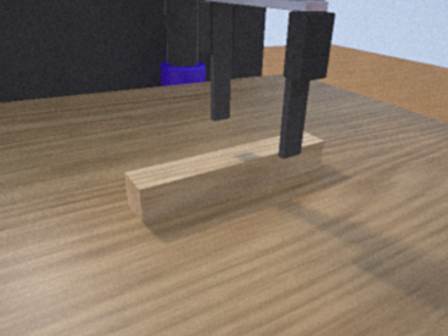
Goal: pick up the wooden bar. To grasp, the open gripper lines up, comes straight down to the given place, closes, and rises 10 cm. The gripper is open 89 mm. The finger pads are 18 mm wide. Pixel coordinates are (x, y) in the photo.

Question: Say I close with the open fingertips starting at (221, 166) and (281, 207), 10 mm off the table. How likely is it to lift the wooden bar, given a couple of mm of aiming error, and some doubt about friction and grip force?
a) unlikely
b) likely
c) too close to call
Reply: b
